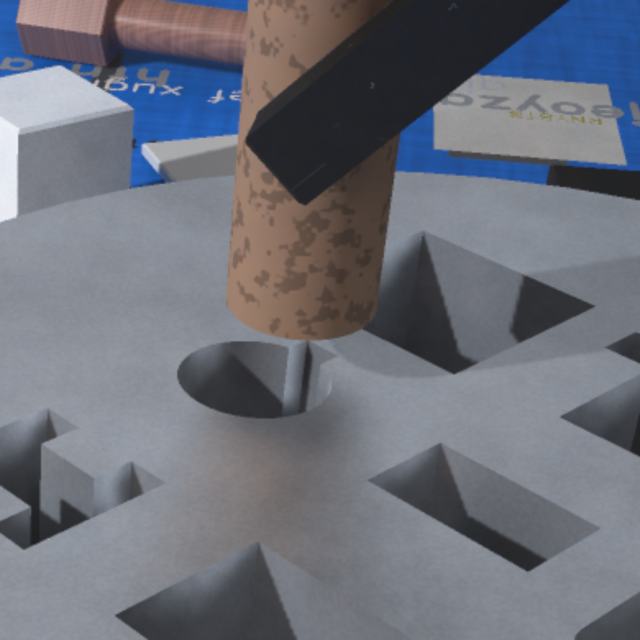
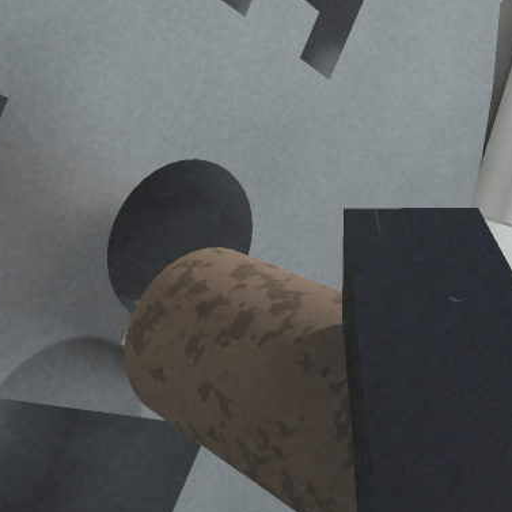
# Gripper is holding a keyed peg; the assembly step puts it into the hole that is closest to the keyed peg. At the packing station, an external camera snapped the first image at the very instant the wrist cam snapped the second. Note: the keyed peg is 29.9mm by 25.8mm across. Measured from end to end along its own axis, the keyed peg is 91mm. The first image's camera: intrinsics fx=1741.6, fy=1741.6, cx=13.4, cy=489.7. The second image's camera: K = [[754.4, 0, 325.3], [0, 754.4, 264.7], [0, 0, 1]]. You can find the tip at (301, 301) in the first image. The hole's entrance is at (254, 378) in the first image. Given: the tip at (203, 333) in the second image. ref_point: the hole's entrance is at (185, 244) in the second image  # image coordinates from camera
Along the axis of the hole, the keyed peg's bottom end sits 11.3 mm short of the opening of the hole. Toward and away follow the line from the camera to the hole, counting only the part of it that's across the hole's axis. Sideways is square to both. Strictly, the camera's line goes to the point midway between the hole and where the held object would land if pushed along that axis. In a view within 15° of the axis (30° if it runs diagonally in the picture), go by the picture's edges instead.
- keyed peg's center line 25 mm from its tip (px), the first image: (314, 169)
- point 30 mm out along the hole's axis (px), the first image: (270, 219)
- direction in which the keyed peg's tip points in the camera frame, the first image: [0.01, 0.81, 0.59]
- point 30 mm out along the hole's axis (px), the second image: (320, 309)
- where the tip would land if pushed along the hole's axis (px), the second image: (160, 307)
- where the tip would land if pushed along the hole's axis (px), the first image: (294, 358)
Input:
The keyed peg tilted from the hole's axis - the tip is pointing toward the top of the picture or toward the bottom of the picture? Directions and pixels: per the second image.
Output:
down
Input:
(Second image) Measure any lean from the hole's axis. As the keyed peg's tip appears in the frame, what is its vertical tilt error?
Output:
Tip tilted down
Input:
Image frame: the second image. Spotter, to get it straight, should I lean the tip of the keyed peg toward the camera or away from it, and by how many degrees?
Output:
Toward the camera, 2°
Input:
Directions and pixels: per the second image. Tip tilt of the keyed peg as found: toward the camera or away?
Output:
As found, the tip is tilted 2° away from the camera.
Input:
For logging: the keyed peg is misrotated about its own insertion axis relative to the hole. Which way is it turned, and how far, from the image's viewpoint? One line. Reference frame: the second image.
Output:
counterclockwise 34 degrees
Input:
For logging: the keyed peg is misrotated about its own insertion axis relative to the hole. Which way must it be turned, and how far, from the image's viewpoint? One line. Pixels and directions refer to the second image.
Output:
clockwise 34 degrees
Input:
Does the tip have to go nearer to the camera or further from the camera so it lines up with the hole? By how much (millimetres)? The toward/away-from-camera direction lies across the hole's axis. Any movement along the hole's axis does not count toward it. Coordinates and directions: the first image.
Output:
8.3 mm nearer
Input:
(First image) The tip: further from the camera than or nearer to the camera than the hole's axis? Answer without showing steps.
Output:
further
